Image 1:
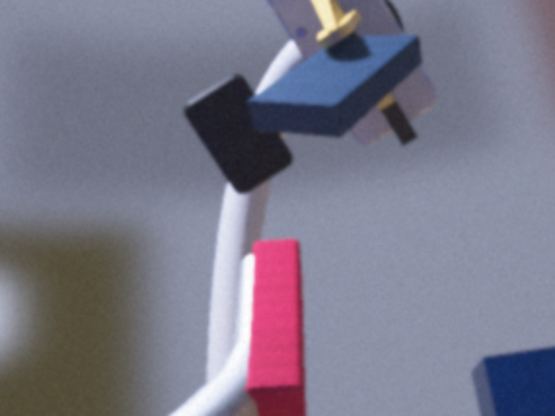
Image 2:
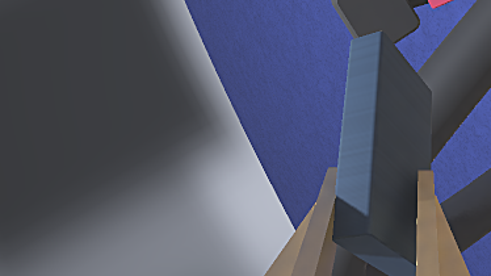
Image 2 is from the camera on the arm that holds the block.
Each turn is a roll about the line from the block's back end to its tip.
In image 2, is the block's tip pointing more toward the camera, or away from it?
away
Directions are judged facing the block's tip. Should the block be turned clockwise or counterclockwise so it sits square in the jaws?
counterclockwise
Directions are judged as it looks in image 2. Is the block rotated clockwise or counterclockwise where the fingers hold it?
counterclockwise
